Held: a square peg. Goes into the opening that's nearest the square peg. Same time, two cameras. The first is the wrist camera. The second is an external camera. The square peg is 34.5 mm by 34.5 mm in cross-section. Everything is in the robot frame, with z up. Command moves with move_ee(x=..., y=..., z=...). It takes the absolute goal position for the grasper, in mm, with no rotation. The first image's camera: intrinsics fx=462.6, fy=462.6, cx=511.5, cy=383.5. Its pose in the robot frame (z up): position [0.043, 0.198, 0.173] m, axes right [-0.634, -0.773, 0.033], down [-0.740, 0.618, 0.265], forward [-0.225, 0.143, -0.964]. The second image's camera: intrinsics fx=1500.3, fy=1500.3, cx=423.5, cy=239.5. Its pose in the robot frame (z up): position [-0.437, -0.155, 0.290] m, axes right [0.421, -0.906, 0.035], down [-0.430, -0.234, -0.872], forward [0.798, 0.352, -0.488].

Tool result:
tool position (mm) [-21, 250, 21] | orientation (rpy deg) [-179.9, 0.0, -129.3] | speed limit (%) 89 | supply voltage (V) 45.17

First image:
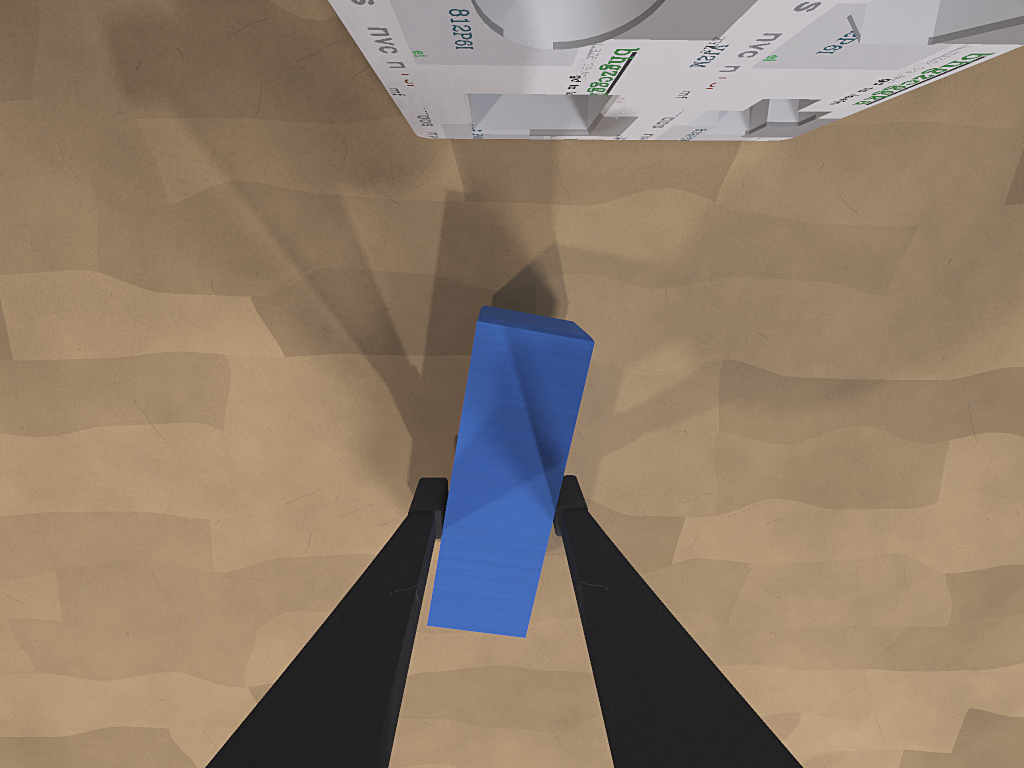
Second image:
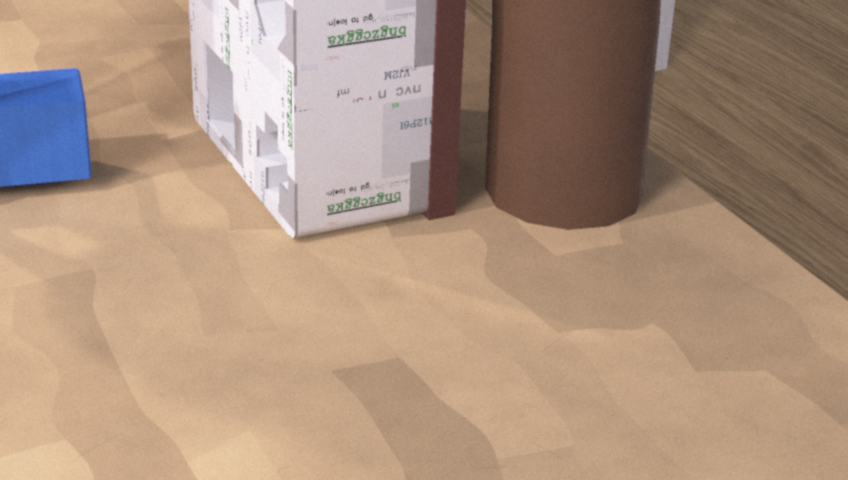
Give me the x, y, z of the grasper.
[-21, 250, 21]
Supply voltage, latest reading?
45.17 V
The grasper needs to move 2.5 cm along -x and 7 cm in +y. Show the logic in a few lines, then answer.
Now at [-21, 250, 21]
Move by [-25, 70, 0]
x: -21 - 25 = -46
y: 250 + 70 = 320
z: 21 + 0 = 21
So: move_ee(x=-46, y=320, z=21)
